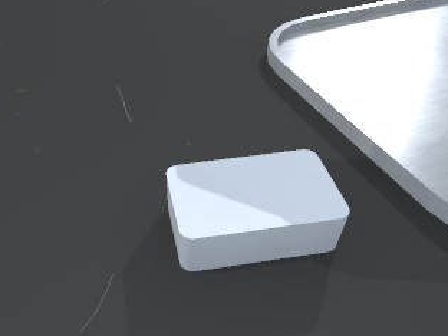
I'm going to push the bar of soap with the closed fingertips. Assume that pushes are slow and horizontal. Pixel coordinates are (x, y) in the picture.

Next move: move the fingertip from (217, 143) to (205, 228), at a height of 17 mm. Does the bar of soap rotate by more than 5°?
Yes
